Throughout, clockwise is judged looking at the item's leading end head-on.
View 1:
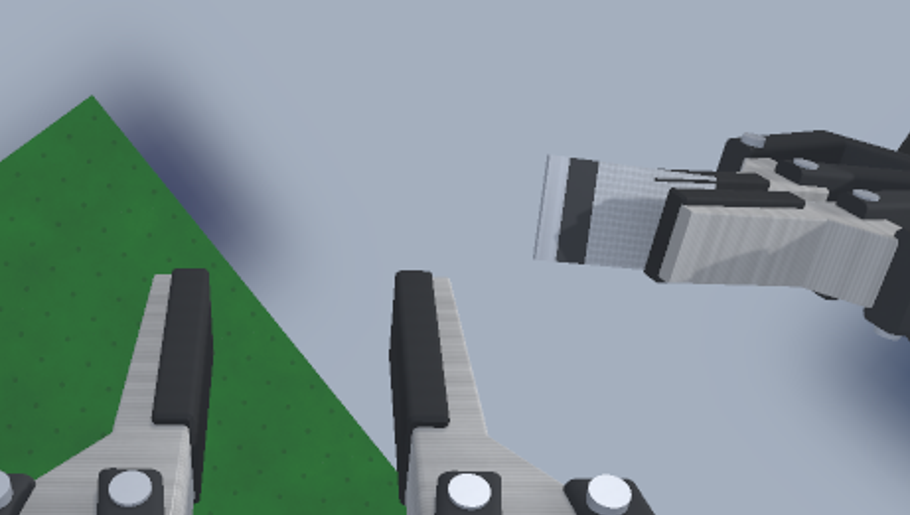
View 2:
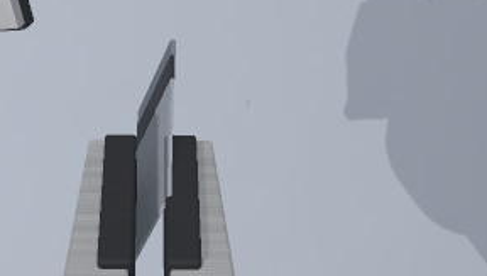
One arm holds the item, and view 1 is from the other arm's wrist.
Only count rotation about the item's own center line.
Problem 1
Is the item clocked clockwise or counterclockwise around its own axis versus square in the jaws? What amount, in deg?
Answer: 19° counterclockwise
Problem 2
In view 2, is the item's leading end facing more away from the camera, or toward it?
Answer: Away
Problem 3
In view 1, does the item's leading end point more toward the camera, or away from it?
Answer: Toward
